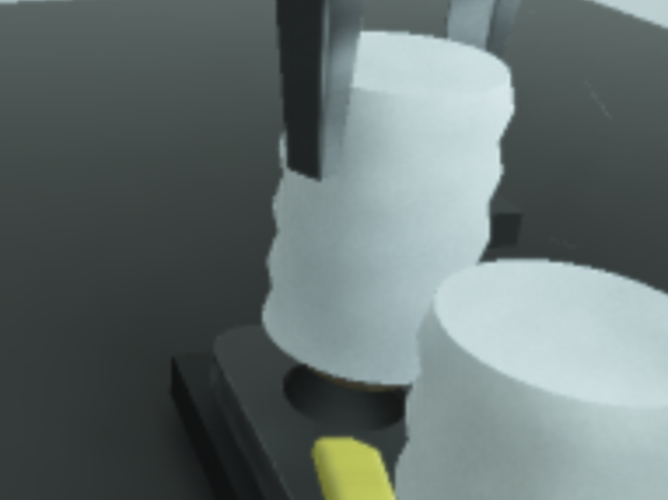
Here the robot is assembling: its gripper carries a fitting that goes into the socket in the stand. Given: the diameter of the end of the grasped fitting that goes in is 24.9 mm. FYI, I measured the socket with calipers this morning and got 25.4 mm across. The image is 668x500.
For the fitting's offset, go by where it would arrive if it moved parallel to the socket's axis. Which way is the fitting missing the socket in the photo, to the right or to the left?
It's missing it to the right.
